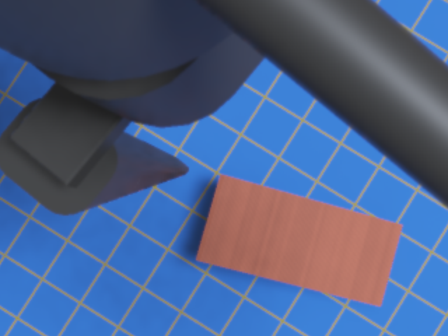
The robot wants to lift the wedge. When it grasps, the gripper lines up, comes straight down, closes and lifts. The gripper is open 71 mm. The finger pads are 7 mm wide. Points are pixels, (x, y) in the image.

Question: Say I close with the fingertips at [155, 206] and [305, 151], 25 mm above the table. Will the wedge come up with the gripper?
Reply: No.
